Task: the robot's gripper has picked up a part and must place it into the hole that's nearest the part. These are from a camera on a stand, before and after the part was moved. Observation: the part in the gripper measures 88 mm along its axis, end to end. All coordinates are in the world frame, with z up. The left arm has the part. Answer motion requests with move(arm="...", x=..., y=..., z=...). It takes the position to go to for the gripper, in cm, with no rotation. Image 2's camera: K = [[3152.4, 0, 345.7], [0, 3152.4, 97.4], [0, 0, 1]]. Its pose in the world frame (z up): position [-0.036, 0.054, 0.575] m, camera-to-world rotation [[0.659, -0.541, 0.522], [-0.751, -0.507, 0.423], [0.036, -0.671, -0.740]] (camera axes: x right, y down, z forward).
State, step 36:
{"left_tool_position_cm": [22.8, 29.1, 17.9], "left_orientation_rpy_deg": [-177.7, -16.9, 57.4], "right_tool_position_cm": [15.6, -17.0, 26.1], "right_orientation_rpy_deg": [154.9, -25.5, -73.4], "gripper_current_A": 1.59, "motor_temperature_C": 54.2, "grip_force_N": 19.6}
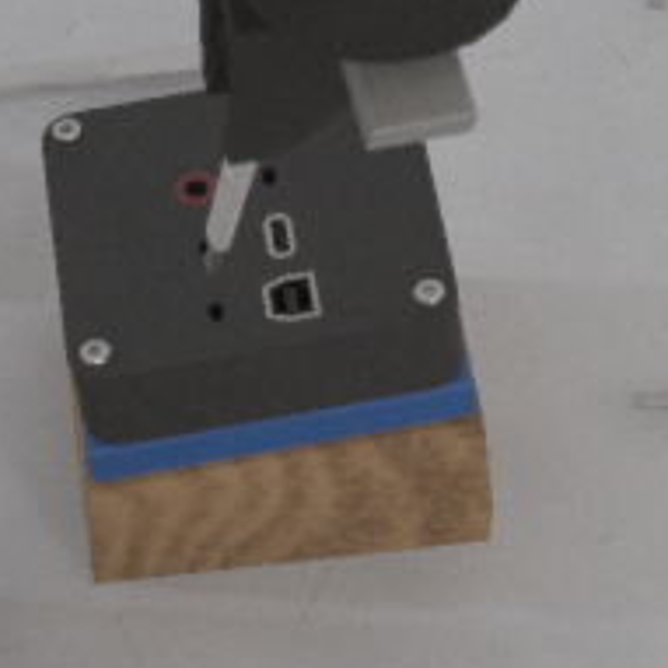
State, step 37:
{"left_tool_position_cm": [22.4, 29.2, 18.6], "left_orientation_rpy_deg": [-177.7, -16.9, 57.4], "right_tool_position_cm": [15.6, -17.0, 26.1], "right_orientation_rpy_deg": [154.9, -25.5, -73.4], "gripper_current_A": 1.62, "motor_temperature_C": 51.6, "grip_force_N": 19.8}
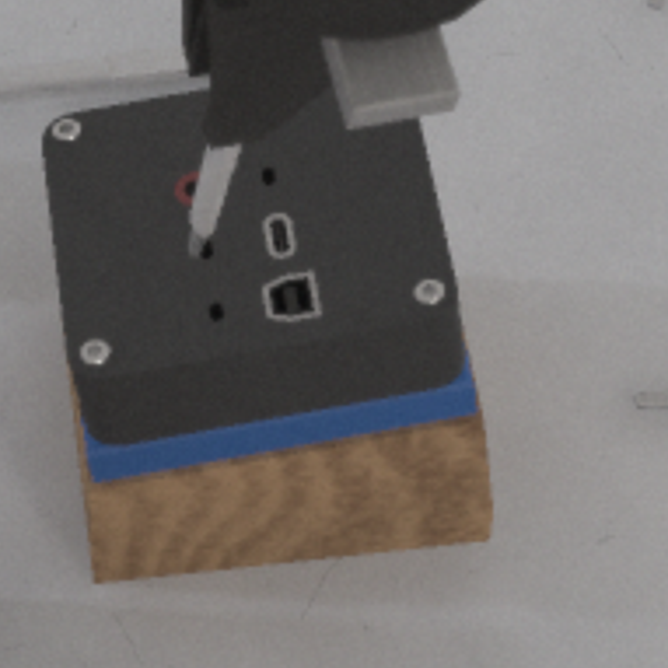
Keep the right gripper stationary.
move(arm="right", x=15.6, y=-17.0, z=26.1)
